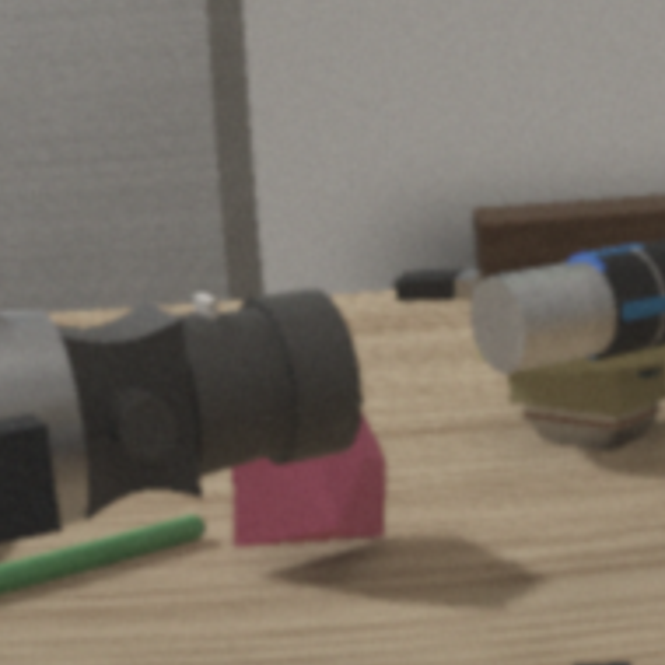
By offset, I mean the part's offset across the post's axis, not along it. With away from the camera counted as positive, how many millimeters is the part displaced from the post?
-11.8 mm
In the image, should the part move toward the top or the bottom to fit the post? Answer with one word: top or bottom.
top
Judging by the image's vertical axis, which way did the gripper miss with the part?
Down
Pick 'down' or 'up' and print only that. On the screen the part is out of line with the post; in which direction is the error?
down
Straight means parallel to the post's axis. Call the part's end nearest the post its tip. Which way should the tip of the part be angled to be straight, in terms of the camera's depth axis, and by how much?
Away from the camera, 3°
